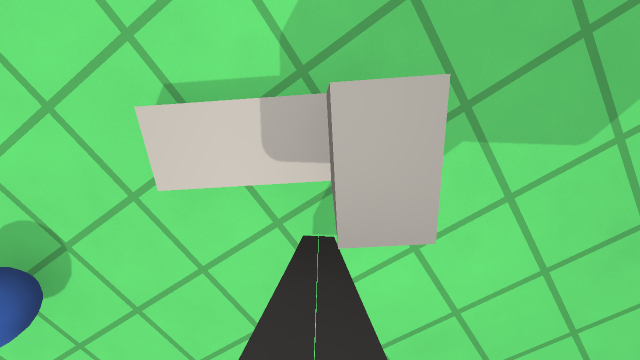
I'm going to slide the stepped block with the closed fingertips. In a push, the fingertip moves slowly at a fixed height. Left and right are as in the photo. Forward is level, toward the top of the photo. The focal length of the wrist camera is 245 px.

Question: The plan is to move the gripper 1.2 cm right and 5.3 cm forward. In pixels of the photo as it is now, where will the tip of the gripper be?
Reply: (349, 117)

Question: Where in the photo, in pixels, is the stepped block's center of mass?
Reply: (305, 144)

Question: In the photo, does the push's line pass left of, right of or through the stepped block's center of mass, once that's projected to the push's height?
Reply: Right of it

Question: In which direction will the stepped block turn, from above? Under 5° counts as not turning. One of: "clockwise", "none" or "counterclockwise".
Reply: counterclockwise
